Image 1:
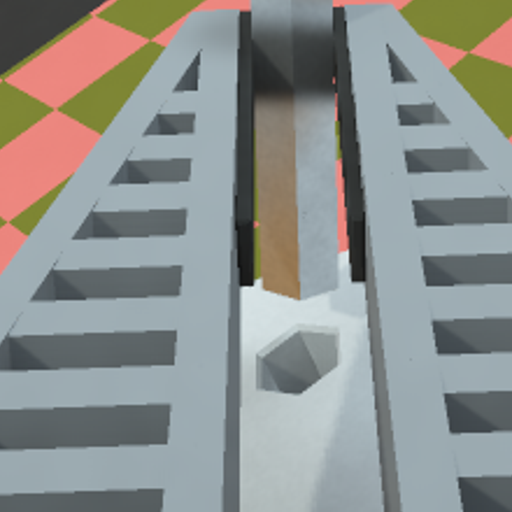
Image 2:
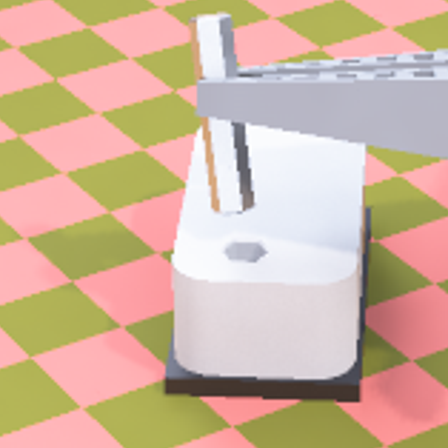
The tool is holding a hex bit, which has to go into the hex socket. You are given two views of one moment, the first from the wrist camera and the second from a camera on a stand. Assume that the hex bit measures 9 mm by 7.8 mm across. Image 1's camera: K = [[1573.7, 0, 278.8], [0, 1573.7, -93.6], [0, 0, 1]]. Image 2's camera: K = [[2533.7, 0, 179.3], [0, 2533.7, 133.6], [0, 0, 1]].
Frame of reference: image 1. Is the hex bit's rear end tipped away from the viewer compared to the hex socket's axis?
yes
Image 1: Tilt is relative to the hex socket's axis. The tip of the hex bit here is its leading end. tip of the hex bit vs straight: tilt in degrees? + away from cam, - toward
-3°
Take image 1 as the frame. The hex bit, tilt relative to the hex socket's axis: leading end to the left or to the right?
left
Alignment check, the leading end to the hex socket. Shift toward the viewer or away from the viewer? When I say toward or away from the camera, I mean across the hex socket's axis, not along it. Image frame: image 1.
toward
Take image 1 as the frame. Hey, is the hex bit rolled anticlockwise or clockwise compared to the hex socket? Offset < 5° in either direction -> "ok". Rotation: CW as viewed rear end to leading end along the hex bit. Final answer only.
ok
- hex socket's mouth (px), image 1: [297, 358]
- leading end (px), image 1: [300, 281]
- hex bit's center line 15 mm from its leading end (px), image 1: [296, 147]
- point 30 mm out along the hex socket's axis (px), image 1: [183, 130]
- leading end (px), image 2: [234, 211]
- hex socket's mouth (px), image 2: [244, 250]
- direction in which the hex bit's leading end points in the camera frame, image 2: [0.13, 0.98, 0.13]
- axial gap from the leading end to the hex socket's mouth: 7 mm
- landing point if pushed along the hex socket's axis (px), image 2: [234, 241]
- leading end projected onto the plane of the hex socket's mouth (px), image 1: [325, 333]
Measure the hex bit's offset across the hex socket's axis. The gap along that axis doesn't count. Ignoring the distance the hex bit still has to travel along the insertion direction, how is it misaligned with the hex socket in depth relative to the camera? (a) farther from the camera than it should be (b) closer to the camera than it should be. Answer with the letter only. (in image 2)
a
